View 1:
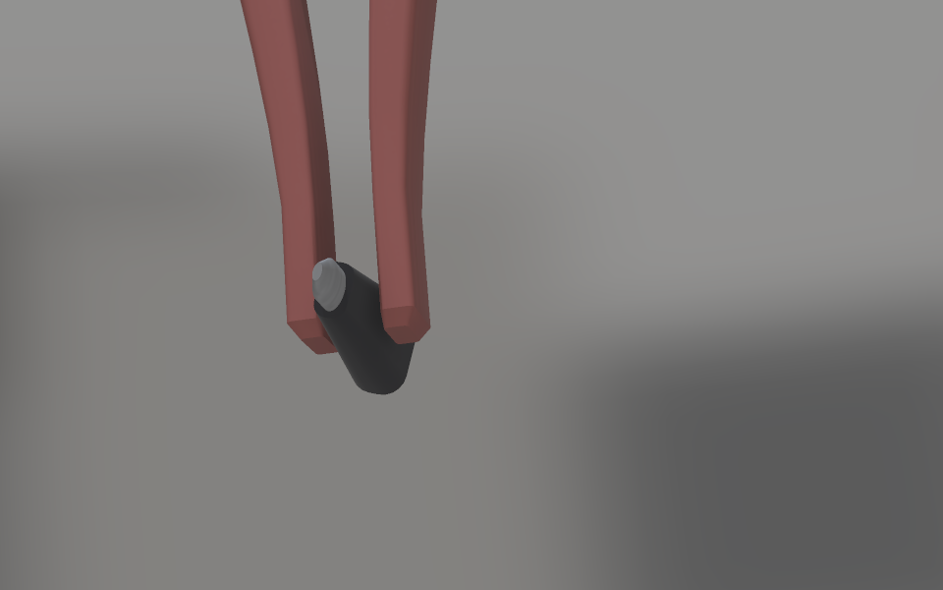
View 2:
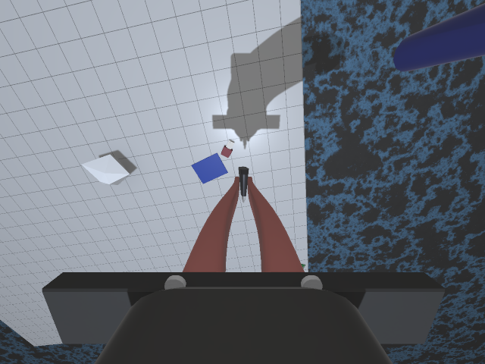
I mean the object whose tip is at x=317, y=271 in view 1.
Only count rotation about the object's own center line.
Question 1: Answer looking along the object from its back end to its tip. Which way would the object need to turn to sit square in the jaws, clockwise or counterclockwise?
clockwise
